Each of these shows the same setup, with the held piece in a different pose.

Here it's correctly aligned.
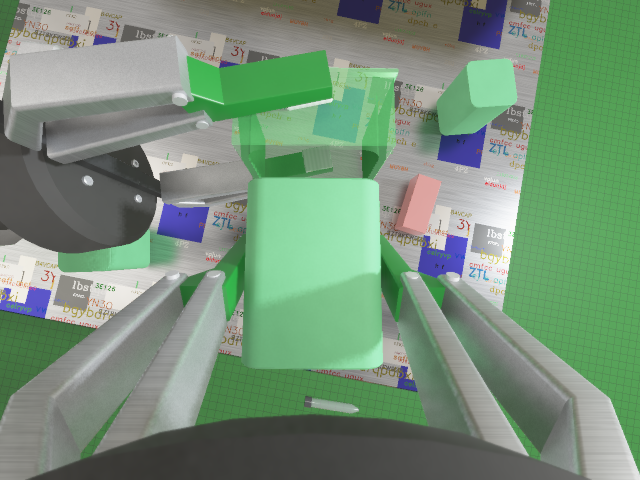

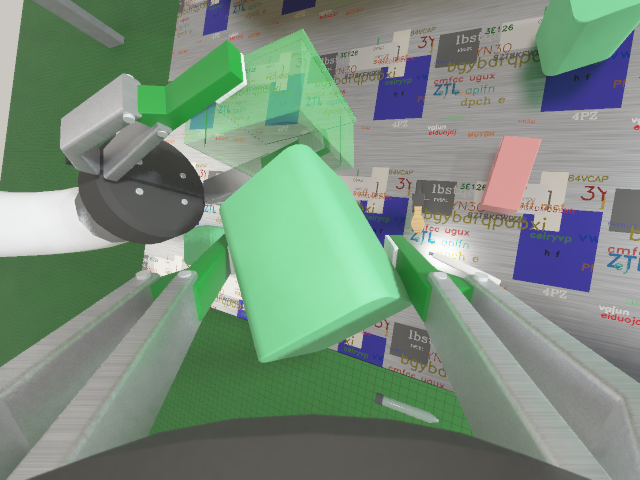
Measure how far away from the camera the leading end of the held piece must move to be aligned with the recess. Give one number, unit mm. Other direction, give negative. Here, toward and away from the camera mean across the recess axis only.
-3.6
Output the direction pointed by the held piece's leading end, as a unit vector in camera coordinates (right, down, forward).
[-0.36, -0.81, 0.46]

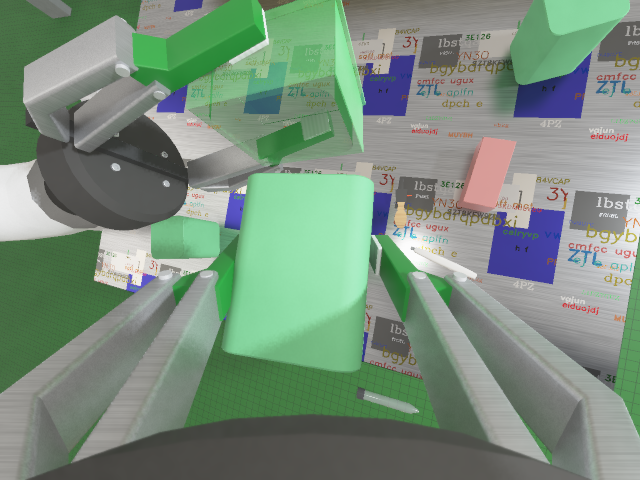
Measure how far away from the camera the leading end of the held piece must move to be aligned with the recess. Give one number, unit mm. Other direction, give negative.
-7.5
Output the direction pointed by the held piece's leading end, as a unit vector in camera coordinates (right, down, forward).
[0.11, -0.98, 0.17]

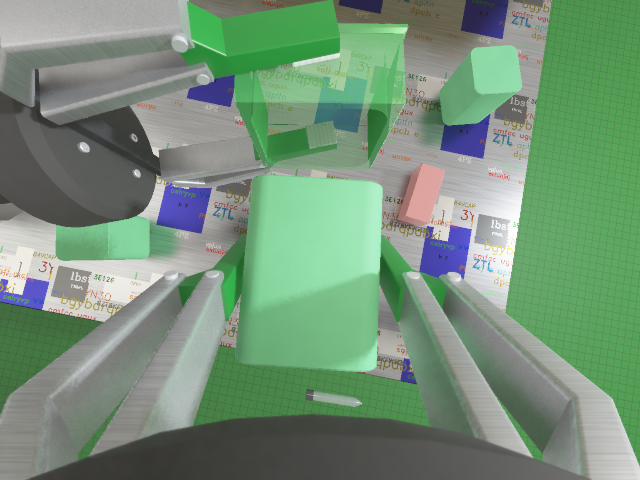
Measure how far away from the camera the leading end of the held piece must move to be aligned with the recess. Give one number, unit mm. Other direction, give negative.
-6.9
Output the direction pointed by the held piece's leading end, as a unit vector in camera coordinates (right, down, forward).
[0.06, -0.99, 0.13]

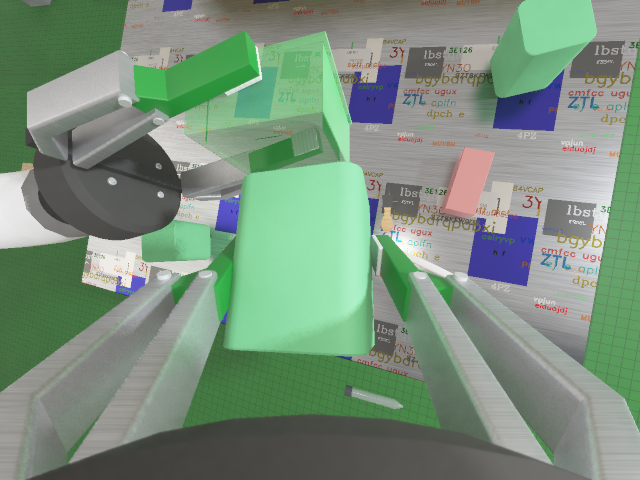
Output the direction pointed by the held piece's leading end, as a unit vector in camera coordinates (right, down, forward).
[0.02, -0.96, 0.29]
